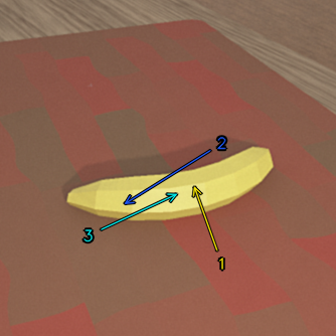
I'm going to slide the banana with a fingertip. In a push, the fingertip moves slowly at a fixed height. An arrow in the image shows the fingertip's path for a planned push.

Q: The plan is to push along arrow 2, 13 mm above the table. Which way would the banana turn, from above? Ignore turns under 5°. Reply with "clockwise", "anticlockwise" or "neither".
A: anticlockwise

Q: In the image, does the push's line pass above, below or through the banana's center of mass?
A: Above it

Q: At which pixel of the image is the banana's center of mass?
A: (191, 186)

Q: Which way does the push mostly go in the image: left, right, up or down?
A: left

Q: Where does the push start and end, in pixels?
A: From (210, 150) to (125, 203)
